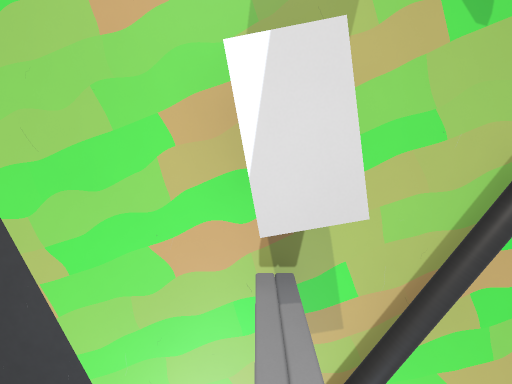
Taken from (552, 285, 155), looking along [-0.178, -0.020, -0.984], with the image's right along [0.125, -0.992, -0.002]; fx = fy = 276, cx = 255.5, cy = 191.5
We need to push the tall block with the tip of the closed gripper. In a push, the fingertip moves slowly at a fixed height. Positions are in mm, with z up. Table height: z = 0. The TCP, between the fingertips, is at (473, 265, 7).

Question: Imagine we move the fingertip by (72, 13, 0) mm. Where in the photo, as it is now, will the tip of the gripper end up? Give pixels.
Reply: (268, 155)

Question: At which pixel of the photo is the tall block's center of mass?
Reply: (286, 136)

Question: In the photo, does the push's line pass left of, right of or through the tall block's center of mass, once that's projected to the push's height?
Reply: Left of it

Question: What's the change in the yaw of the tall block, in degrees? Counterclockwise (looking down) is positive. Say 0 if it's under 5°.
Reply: -11

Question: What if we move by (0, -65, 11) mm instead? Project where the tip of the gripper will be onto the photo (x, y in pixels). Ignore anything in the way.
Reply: (394, 306)

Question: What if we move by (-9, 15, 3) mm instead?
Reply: (246, 296)

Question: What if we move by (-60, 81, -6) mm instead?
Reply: (134, 349)

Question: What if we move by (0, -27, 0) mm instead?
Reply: (321, 287)

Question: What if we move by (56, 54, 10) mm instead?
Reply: (184, 179)
